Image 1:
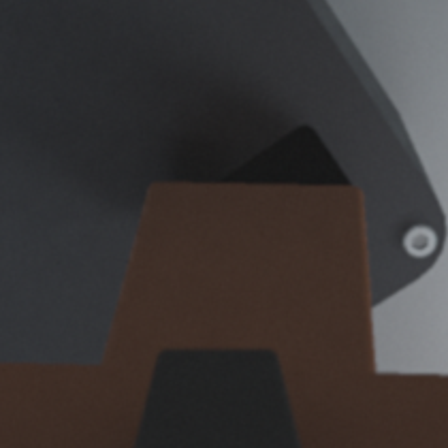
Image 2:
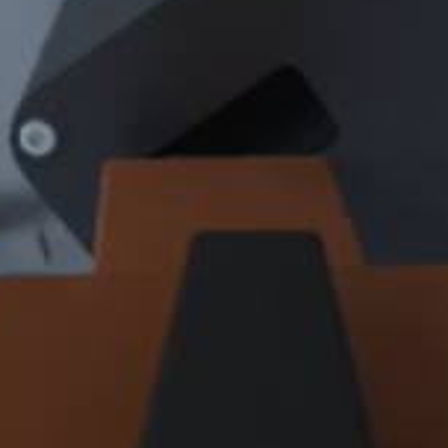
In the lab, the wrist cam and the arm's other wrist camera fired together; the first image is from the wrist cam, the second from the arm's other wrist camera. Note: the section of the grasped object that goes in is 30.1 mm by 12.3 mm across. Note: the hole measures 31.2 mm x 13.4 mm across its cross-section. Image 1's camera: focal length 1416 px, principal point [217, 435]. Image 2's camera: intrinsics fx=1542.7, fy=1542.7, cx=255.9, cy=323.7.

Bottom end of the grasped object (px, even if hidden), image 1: [255, 222]
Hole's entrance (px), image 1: [245, 216]
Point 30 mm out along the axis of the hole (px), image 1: [249, 289]
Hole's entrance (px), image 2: [226, 159]
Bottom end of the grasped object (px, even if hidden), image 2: [216, 198]
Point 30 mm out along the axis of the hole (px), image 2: [222, 247]
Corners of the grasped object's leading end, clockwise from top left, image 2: [112, 165], [319, 161], [318, 231], [115, 235]
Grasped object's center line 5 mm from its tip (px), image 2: [218, 210]
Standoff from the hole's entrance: 9.1 mm
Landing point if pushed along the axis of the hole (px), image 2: [218, 173]
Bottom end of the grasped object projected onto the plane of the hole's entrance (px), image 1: [253, 202]
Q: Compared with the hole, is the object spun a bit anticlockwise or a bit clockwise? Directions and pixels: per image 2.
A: clockwise
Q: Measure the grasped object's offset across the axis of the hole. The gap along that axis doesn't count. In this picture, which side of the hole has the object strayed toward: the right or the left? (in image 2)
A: It has strayed toward the left.
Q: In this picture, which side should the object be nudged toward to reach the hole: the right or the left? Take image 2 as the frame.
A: It should be nudged toward the right.
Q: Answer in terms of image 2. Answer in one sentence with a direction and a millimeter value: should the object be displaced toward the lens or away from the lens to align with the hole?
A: It should be displaced 2.2 mm toward the lens.
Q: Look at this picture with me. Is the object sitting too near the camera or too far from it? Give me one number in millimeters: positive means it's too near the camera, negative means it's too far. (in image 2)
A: -2.2 mm
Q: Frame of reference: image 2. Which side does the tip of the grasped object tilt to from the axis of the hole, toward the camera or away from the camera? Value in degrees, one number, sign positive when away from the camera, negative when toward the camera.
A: 4
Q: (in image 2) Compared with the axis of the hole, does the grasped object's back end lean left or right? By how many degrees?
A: Right, 3°
